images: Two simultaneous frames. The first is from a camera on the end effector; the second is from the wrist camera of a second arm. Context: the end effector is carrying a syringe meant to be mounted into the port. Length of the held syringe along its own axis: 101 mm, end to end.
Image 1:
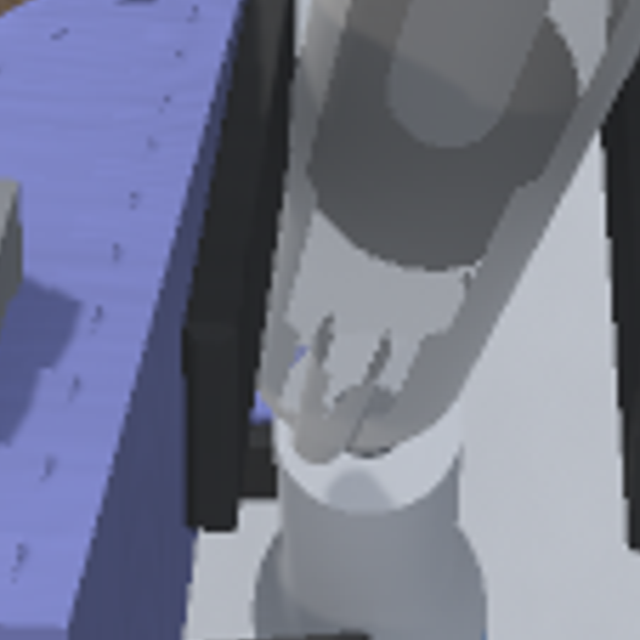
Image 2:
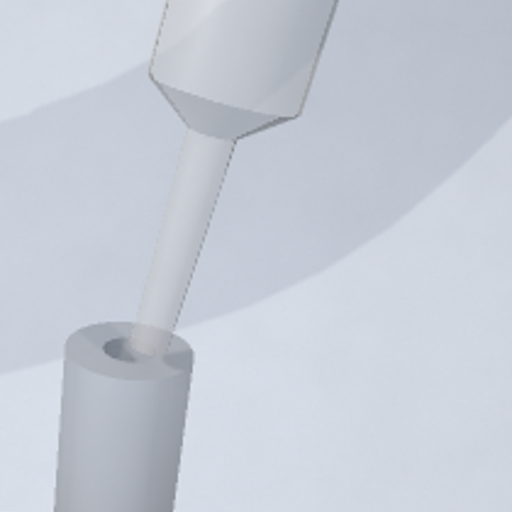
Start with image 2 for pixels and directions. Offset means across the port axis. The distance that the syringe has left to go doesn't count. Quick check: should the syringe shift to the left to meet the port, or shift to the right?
It should shift to the left.
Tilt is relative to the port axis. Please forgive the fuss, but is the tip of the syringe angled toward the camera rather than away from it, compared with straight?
Yes
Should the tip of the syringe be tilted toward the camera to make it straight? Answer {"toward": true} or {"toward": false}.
{"toward": false}
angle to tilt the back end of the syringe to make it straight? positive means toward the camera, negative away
+6.0°
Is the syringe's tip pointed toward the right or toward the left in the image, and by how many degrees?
Toward the left, 9.7°
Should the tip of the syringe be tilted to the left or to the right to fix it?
The tip should be tilted to the right.
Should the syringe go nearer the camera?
No
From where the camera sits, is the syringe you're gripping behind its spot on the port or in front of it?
In front
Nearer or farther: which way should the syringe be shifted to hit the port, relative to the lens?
Farther
